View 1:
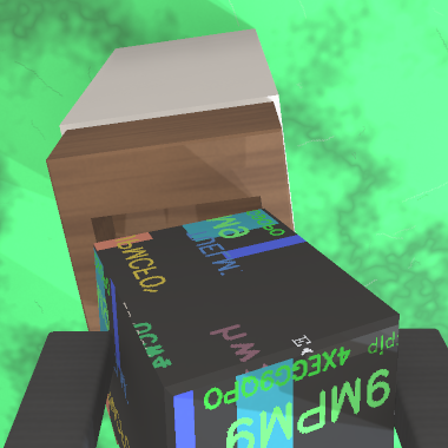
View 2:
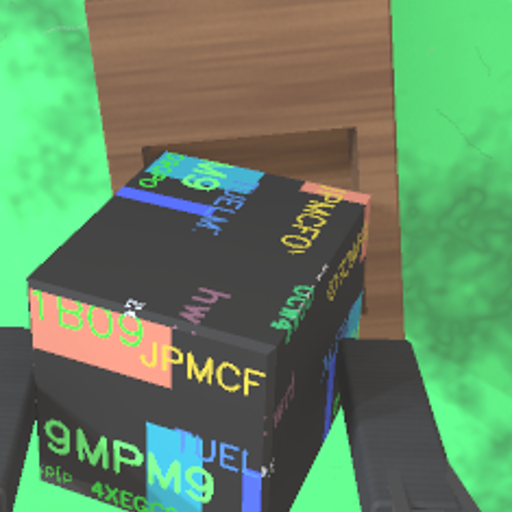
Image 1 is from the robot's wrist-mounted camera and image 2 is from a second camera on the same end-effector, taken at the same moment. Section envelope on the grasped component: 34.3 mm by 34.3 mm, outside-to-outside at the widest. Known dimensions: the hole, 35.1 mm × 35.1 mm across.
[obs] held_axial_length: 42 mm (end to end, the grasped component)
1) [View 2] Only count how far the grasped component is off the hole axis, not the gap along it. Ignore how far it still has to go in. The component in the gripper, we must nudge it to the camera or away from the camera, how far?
To the camera, 1.0 mm.
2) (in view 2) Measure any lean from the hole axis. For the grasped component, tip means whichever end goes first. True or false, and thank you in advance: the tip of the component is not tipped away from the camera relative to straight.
True
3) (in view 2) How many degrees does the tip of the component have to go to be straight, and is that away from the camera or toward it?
2°, away from the camera
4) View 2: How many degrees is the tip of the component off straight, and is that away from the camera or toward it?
2°, toward the camera
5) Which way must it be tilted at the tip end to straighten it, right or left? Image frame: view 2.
left
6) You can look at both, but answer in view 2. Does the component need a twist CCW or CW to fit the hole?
It needs an 8° twist CCW.
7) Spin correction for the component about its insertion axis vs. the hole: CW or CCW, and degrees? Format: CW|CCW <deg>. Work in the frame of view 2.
CCW 8
